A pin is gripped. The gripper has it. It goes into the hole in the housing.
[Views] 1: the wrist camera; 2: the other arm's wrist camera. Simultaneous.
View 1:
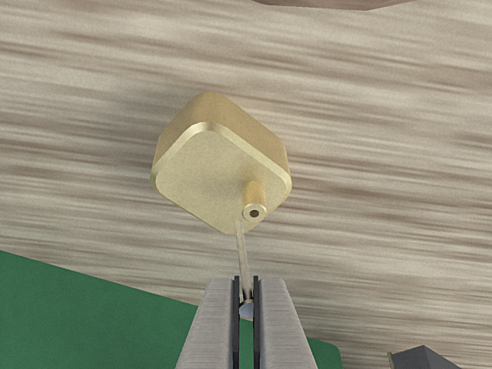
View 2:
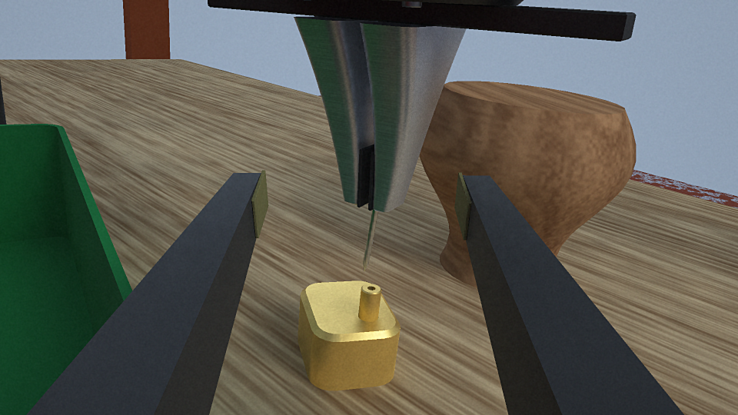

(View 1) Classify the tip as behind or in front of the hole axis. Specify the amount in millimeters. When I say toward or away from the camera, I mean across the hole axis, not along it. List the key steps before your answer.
View 1: tip at (237, 217), hole at (254, 213)
View 2: tip at (364, 270), hole at (371, 288)
Let g be the gap along the axis, d the offset away from view 1's camera, and s the offset to the right in view 1
s ≈ -4.6 mm
In view 1 it looks 0.7 mm out along the axis: 0.63 g + 0.78 d + 0.02 s = 0.7
In view 2 it looks 5.6 mm out along the axis: 0.88 g - 0.43 d - 0.22 s = 5.6
Solving: g = 4.1 mm, d = -2.3 mm
So: 2.3 mm in front

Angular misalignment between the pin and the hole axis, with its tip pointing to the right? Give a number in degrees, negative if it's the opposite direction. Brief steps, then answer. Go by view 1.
Tip at (237, 217)
30 mm back along its center line: (248, 302)
If it were straight, that would be at (239, 304)
The difference has a component of 8.6 px to the right
At about 4.55 px/mm, that's 8.6 / 4.55 = 1.9 mm
Its back end leans asin(1.9 / 30) = 4° that way, so its tip points to the left
So: -4
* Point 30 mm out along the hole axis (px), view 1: (260, 296)
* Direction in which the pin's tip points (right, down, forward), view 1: [-0.09, -0.56, 0.82]
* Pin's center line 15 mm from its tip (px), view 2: (371, 231)
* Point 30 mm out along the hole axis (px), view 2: (380, 205)
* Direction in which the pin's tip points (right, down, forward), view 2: [-0.16, 0.92, 0.36]
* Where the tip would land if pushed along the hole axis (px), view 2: (363, 281)
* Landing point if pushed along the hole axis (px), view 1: (237, 208)
